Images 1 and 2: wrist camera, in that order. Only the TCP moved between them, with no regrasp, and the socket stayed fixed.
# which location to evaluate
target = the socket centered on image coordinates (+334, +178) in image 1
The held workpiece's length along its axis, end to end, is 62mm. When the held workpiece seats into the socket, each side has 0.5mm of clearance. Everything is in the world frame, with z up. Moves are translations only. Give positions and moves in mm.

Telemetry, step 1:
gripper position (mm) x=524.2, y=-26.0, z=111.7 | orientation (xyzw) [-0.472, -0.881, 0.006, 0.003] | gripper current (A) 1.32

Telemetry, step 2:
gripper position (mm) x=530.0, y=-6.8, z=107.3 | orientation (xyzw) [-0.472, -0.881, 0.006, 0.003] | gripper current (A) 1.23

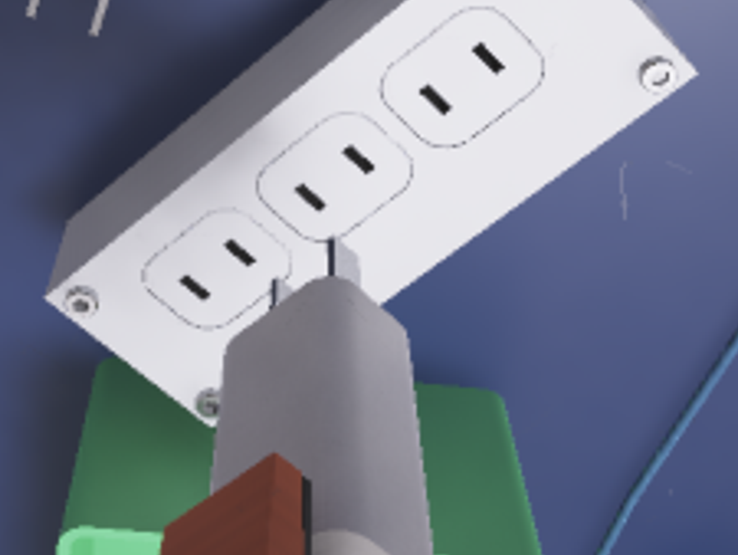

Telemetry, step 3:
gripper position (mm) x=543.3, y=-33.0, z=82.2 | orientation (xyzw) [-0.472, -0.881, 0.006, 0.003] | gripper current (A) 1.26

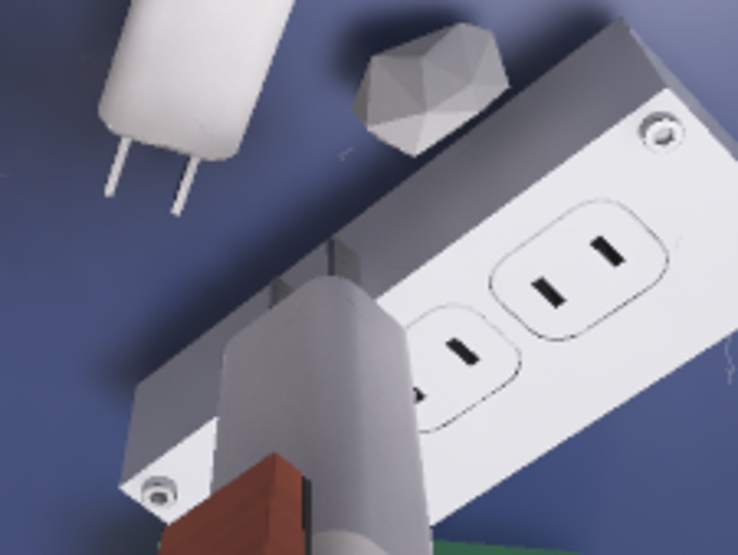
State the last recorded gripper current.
1.26 A
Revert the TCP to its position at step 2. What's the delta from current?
x=-13.3, y=26.2, z=25.1
